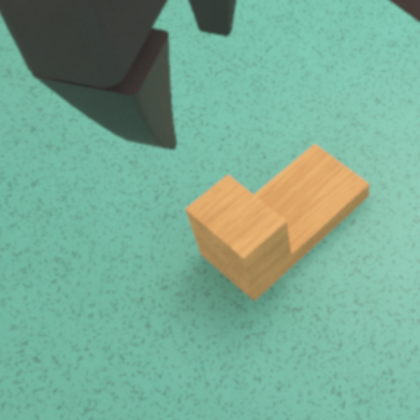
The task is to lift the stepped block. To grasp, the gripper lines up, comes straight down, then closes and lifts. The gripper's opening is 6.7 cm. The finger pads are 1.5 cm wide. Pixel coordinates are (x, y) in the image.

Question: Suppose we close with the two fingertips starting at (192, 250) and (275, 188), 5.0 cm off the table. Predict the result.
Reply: It's held firmly, and lifts cleanly.
